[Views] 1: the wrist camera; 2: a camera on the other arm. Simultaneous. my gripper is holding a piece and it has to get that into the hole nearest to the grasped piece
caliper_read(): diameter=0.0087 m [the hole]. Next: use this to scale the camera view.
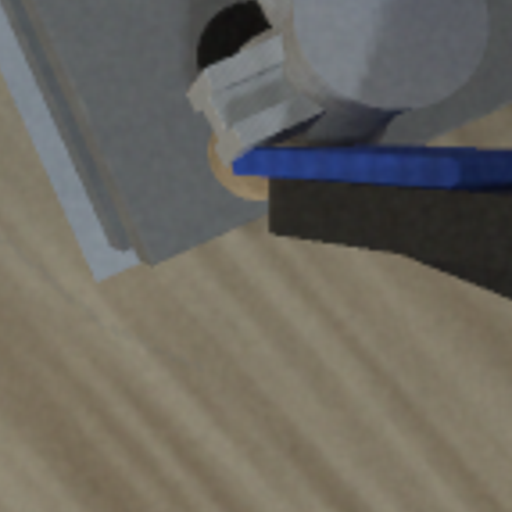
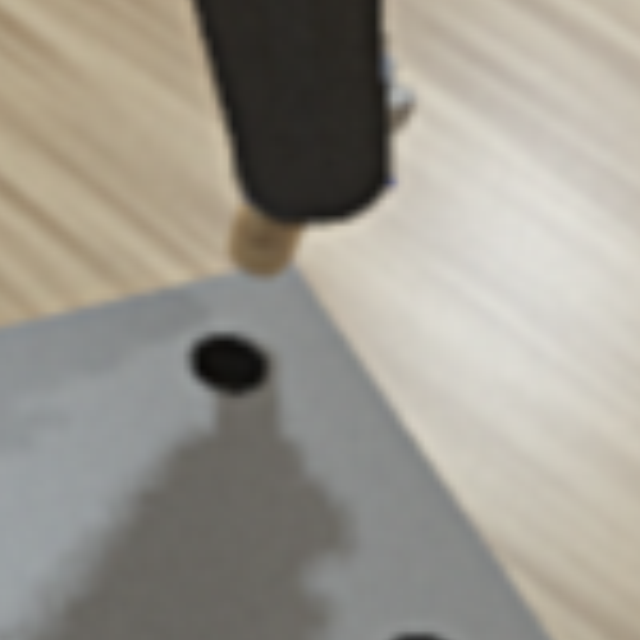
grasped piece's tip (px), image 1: (254, 154)
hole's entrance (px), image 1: (251, 55)
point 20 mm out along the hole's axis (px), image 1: (315, 48)
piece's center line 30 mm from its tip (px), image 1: (363, 43)
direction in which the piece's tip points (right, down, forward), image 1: [0.00, 0.26, 0.97]
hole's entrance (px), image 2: (228, 363)
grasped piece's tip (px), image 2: (259, 249)
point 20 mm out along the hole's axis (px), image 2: (262, 233)
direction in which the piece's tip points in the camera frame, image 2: [-0.17, 0.52, 0.84]
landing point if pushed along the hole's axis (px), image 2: (243, 311)
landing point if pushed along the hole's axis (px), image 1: (226, 151)
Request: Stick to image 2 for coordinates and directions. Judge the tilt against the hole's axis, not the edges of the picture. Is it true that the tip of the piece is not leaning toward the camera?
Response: Yes
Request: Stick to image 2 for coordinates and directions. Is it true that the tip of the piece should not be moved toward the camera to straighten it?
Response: No
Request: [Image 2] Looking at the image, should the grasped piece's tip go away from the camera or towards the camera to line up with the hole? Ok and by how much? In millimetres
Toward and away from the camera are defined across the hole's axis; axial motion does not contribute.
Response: towards, 8.5 mm
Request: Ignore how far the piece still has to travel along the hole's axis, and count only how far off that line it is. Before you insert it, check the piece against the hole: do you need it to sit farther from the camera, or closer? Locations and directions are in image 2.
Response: Closer
